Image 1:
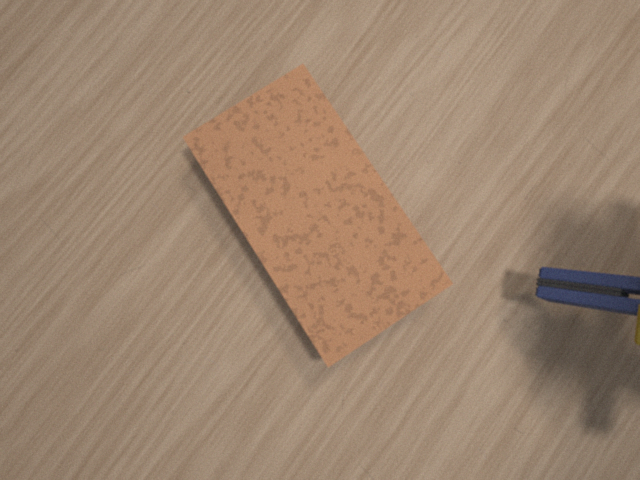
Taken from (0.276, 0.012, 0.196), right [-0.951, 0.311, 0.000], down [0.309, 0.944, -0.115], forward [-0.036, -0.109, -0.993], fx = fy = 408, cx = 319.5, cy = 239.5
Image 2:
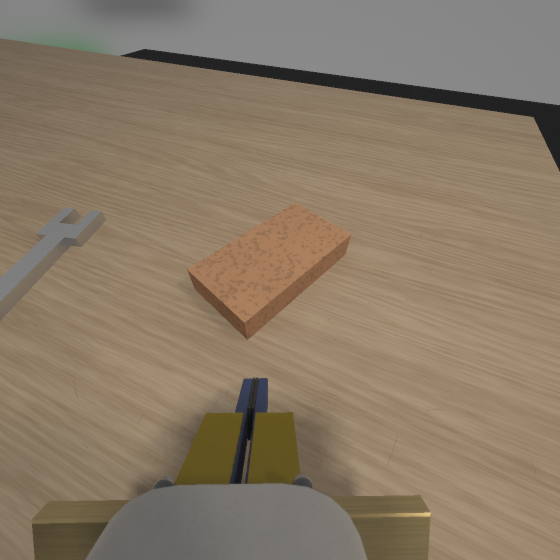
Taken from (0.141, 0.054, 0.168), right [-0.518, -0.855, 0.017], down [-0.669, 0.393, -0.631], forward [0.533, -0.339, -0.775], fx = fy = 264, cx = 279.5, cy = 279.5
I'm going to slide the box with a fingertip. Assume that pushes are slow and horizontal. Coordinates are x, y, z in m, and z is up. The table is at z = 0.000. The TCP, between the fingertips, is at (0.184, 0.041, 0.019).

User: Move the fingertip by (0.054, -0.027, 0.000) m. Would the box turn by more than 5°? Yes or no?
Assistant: Yes
